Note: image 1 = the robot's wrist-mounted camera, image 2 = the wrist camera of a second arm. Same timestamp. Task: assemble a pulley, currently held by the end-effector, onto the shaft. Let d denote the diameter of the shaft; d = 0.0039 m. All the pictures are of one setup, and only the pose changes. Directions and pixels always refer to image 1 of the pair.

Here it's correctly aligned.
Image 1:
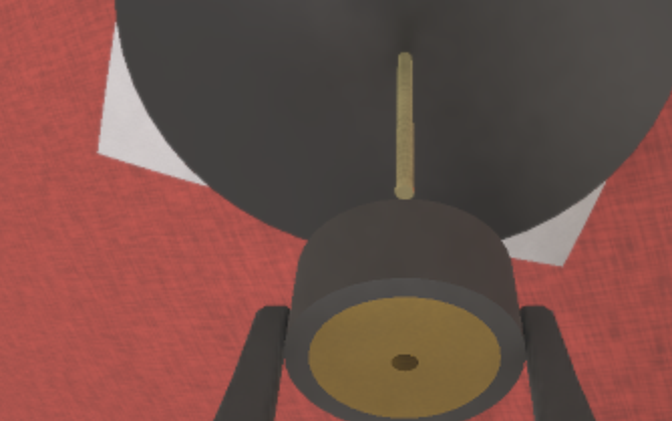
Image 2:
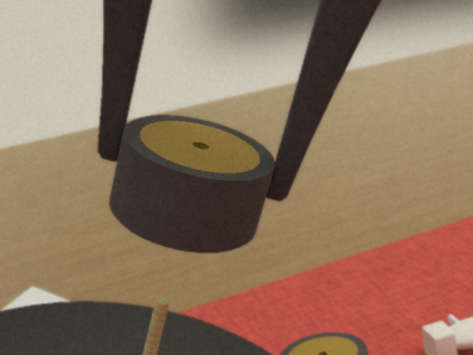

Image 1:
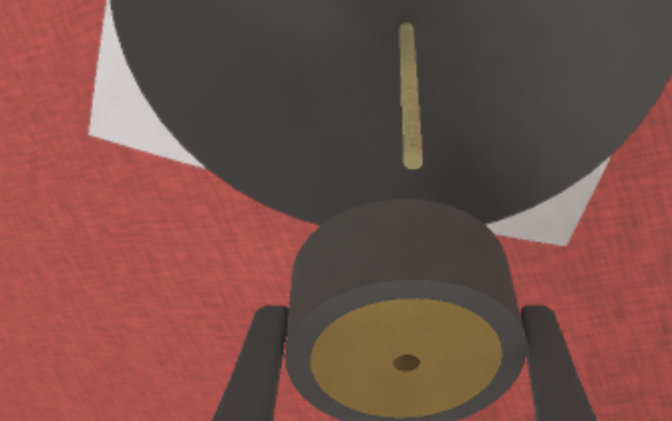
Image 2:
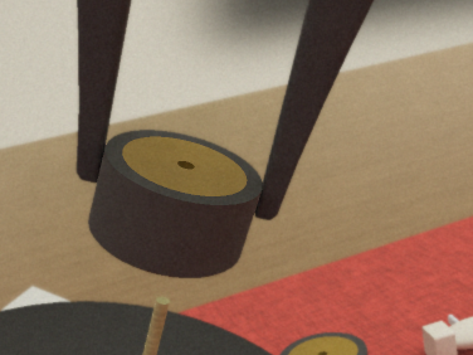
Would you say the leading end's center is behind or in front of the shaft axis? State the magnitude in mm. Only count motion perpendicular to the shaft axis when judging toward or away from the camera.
9.3 mm behind
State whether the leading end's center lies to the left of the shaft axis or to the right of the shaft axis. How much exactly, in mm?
3.4 mm left
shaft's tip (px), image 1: (413, 162)
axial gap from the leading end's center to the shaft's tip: 25.1 mm

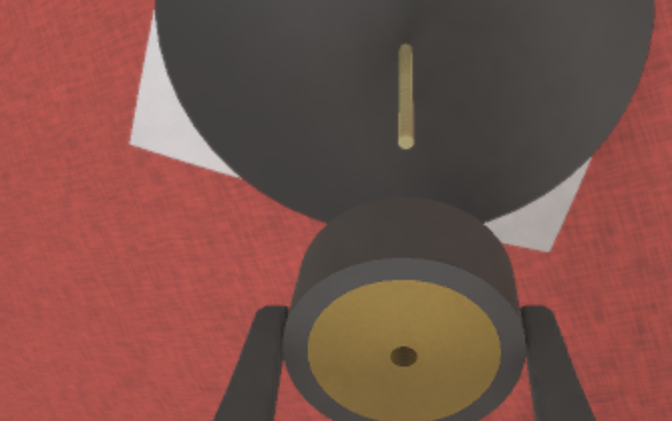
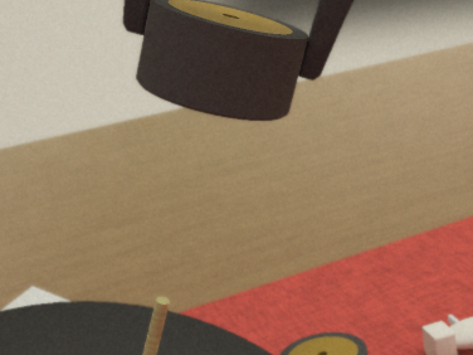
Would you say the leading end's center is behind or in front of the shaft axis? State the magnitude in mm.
2.4 mm in front
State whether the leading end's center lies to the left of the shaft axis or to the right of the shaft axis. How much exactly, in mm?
0.0 mm
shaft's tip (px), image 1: (406, 142)
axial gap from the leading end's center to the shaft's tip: 61.5 mm

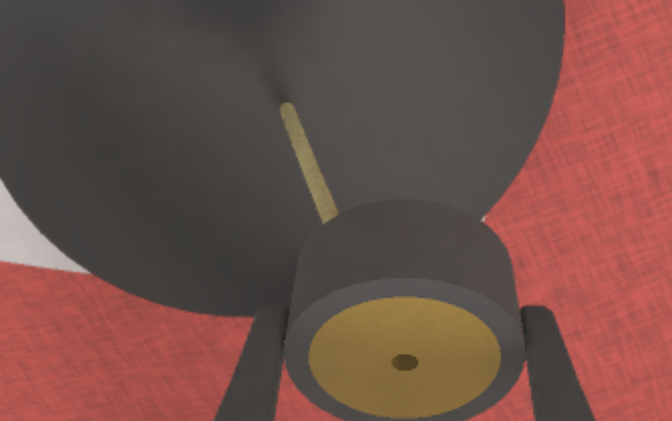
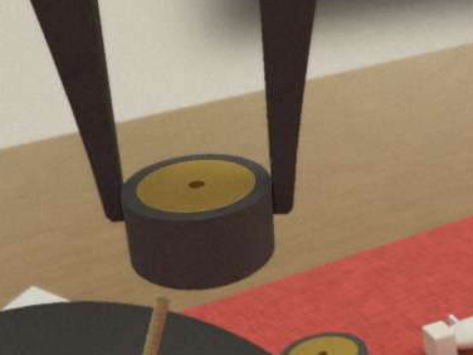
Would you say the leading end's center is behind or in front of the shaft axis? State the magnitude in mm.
0.4 mm in front
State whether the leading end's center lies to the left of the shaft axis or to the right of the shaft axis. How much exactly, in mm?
8.2 mm right
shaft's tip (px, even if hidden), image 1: (343, 247)
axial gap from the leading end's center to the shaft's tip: 16.5 mm
